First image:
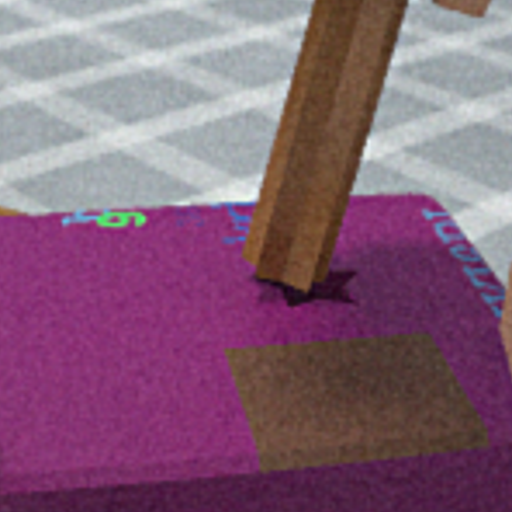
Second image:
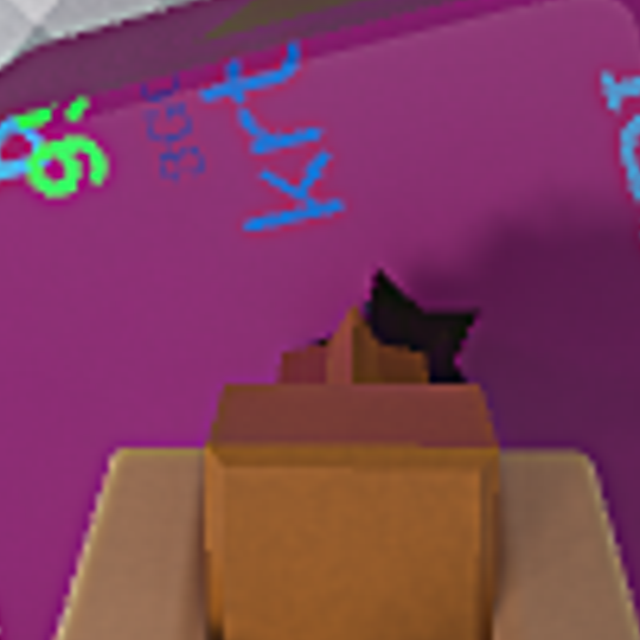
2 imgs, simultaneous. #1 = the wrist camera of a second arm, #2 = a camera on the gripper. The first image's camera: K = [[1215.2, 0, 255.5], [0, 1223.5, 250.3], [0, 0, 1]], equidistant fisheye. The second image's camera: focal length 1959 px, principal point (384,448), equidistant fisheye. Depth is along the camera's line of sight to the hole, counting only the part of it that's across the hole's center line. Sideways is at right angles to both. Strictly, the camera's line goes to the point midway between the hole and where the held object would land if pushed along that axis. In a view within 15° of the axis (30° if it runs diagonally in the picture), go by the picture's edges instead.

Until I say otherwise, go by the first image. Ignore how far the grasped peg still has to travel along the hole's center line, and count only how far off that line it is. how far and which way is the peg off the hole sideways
3.9 mm left
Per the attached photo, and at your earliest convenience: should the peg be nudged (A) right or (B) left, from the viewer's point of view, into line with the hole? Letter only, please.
A
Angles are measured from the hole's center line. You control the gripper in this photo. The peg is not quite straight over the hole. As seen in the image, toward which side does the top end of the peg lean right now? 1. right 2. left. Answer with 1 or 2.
1
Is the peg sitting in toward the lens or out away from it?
in
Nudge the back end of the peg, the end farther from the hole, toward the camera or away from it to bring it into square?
Toward the camera
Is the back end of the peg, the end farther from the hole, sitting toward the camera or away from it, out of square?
Away from it
